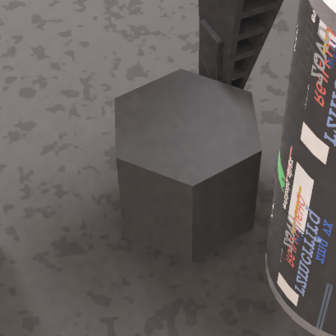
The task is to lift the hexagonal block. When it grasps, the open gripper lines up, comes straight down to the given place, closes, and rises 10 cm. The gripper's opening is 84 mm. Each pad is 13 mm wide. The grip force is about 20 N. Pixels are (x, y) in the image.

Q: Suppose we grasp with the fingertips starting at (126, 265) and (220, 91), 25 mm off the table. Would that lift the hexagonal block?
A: Yes.
